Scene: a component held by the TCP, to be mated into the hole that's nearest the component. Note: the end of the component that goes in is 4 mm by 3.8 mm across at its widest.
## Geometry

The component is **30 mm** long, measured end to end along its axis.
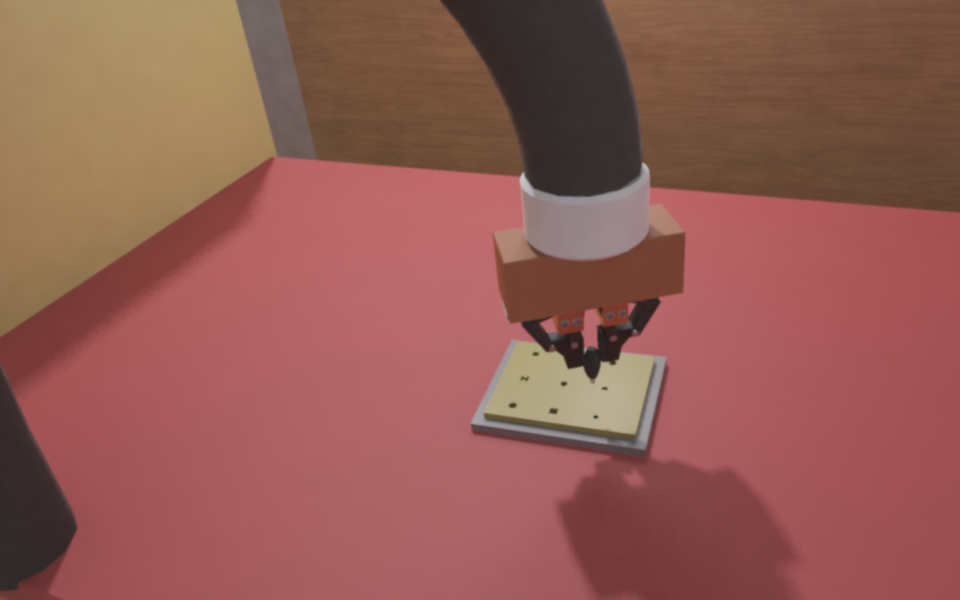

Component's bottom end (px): (592, 382)
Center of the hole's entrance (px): (595, 417)
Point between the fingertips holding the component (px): (591, 359)
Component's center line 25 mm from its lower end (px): (591, 353)
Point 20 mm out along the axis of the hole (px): (594, 395)
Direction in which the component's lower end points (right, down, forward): [0.11, 0.83, 0.54]
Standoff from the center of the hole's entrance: 27 mm
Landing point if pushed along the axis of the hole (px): (594, 412)

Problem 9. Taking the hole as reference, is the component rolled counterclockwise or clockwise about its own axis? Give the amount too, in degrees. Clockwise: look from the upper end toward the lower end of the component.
Hard to tell from this view: somewhere between 13° clockwise and 48° counterclockwise. I'd look again from closer, or from another side.

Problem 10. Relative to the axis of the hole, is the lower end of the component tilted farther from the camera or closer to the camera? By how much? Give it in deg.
0°

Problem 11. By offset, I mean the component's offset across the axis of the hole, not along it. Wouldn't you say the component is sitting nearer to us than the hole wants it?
No

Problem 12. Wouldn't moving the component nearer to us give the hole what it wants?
Yes
